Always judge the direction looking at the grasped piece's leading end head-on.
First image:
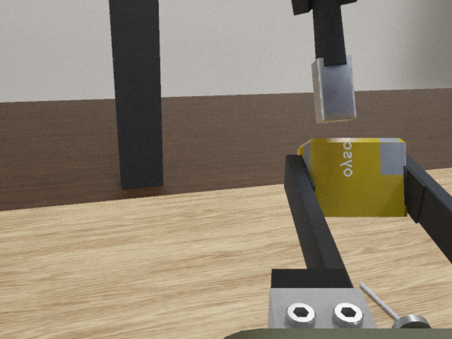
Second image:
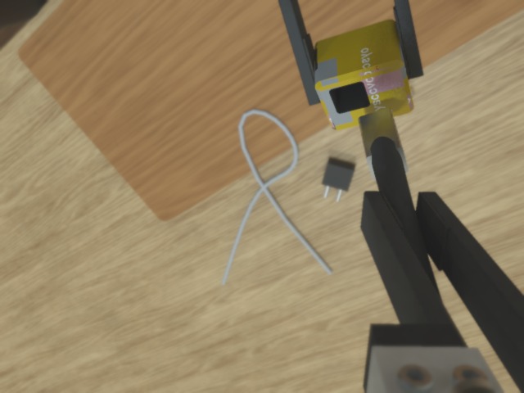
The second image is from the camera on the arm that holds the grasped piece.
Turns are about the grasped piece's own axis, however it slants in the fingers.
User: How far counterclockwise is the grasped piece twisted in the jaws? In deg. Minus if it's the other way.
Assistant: -22.6
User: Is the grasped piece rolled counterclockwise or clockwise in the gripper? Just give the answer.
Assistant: Clockwise
